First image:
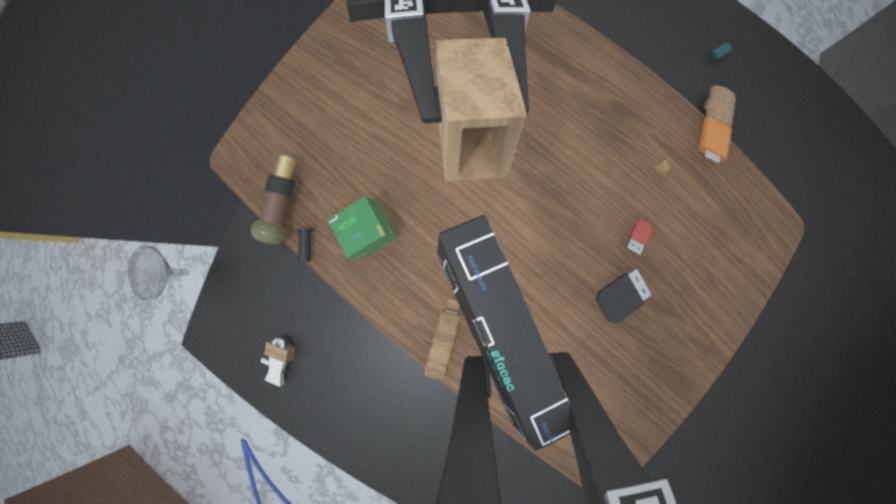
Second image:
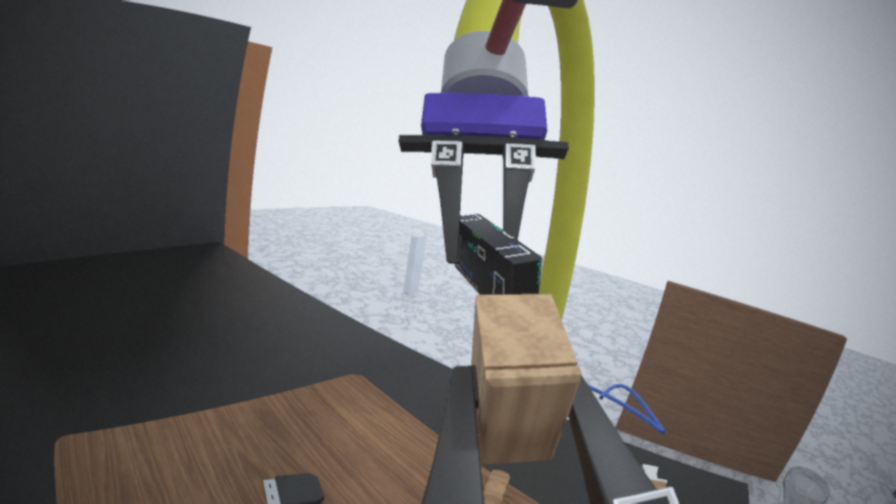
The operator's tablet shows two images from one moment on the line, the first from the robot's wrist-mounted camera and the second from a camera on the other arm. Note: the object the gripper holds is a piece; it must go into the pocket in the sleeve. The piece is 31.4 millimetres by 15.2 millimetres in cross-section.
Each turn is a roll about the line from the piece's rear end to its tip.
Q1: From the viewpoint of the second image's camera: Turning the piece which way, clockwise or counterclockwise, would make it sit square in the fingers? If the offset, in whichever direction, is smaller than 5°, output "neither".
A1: neither
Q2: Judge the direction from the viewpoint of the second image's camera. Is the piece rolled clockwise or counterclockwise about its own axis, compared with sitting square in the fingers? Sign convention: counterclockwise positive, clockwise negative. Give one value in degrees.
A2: 2
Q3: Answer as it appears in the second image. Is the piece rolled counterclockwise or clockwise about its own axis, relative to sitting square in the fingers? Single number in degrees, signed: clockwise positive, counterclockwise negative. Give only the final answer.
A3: -2
